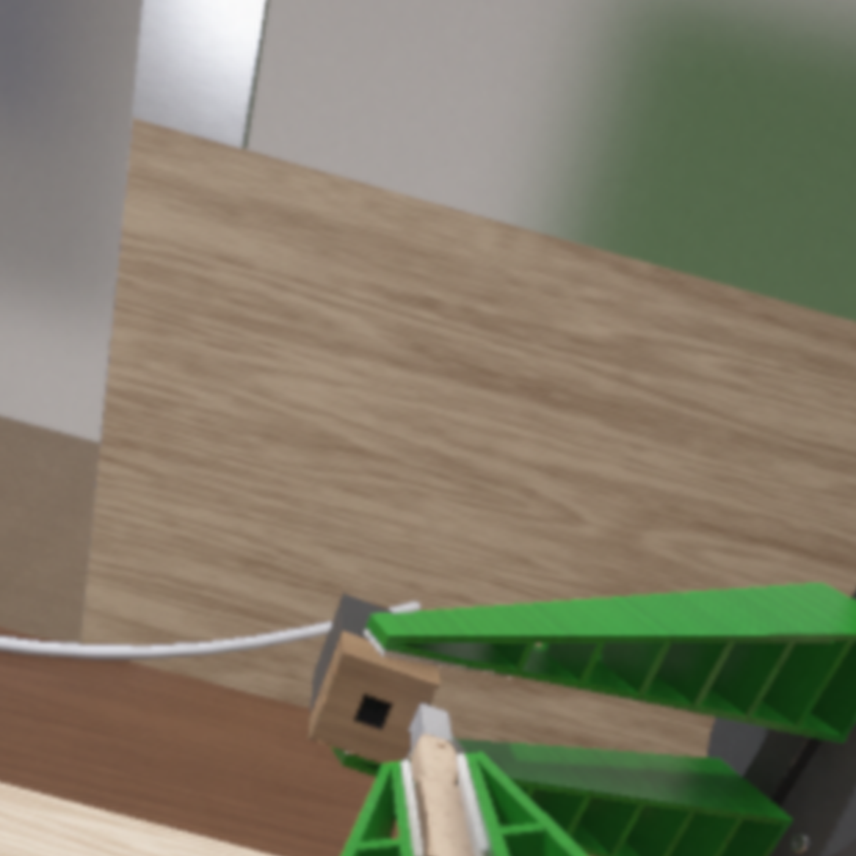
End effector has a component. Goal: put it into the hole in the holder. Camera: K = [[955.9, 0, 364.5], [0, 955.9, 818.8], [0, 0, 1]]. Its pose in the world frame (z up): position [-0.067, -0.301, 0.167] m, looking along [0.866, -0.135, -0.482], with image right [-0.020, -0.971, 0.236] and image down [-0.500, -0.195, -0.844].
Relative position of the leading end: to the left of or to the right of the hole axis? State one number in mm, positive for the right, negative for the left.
10.3

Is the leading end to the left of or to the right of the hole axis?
Right

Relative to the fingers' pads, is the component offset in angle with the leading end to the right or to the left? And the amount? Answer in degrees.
Right, 2°

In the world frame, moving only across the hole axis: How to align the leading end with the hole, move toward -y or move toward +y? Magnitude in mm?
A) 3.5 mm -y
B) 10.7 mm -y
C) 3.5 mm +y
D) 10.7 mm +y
D

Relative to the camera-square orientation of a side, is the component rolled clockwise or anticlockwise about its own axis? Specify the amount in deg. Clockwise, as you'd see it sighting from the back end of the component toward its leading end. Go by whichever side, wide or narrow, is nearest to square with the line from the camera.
Clockwise, 28°

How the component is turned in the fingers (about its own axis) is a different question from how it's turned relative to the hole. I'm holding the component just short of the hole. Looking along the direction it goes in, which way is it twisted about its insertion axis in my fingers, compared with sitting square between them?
Clockwise

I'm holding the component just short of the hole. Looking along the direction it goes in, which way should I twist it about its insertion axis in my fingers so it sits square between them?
Counterclockwise

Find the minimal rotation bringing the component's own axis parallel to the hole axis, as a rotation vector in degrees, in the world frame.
[0, 3, 0]

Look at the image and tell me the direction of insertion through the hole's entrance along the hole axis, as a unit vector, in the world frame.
[1.00, 0.00, 0.00]

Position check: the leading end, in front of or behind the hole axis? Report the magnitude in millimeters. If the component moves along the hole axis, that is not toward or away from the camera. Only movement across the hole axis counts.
Behind, 2.9 mm

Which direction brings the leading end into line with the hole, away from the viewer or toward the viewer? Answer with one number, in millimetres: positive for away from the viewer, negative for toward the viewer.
-2.9

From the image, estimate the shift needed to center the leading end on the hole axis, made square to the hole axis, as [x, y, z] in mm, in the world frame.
[0.0, 10.7, -1.0]
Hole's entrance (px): [373, 712]
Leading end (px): [428, 719]
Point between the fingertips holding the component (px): [434, 783]
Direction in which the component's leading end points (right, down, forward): [0.00, -0.54, 0.84]
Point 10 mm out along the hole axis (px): [374, 734]
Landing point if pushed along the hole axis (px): [428, 718]
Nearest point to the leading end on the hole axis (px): [373, 712]
